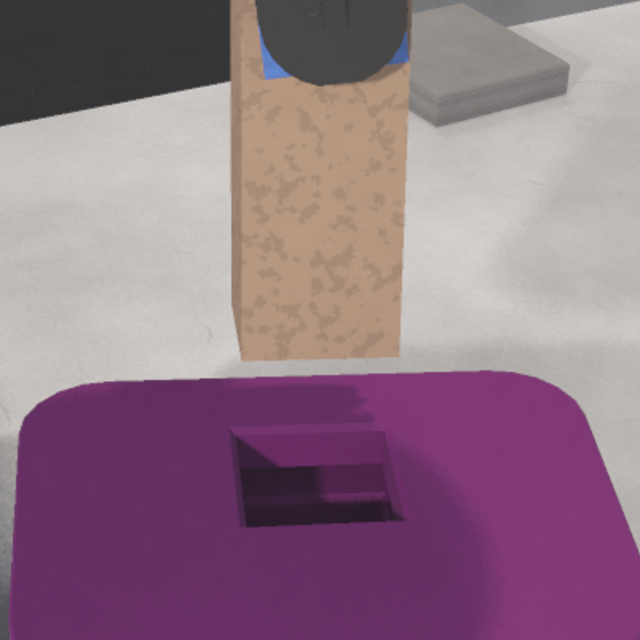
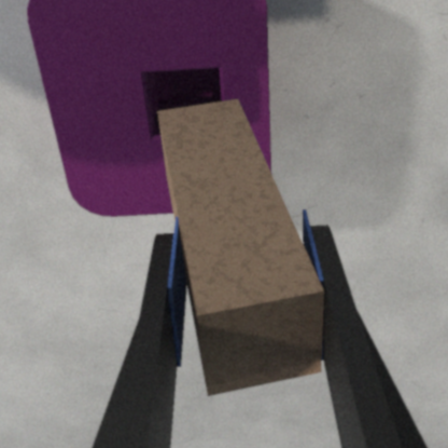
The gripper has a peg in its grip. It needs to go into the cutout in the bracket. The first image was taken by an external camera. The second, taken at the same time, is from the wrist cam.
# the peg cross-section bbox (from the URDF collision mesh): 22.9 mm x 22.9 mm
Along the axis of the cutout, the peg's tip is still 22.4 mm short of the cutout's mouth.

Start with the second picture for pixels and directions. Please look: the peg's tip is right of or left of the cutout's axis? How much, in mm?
Right, 6 mm
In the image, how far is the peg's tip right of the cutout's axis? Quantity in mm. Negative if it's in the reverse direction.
6
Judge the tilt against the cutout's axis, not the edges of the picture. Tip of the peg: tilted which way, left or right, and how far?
10° to the left
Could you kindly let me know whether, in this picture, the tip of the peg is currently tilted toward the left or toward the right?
The tip is tilted toward the left.
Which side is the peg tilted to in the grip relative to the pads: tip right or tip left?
Left
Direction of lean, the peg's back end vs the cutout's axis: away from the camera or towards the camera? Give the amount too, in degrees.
Towards, 1°
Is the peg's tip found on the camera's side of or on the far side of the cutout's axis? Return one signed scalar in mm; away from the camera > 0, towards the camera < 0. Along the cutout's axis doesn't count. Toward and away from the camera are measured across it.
-2
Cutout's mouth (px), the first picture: [318, 472]
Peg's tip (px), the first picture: [312, 330]
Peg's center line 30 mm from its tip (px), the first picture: [315, 136]
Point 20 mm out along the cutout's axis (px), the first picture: [322, 364]
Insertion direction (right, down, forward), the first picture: [-0.08, 0.83, 0.55]
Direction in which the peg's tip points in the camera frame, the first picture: [-0.05, 0.92, 0.40]
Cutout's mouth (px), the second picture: [185, 104]
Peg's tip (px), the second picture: [201, 139]
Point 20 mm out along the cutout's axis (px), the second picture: [182, 138]
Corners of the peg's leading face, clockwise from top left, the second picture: [157, 111], [237, 99], [241, 164], [166, 177]
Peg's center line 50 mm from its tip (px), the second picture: [238, 262]
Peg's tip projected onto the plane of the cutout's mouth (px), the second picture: [202, 100]
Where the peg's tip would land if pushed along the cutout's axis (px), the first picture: [308, 450]
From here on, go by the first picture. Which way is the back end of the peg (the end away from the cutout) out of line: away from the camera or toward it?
Away from the camera
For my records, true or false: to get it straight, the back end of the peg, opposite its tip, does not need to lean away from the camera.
True
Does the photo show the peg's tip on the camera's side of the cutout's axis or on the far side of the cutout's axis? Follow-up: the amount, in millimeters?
Far side, 6 mm
